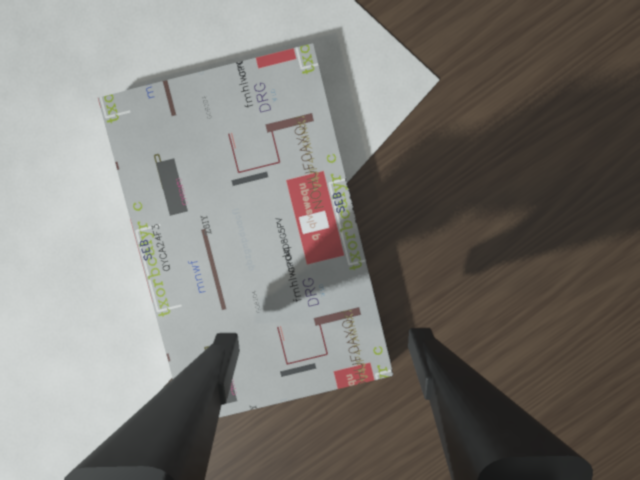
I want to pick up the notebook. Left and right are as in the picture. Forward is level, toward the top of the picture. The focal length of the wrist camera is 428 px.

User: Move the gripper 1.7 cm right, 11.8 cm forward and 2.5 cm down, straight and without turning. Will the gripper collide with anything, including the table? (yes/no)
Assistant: yes

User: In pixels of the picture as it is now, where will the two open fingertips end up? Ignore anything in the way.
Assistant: (284, 73) and (437, 68)
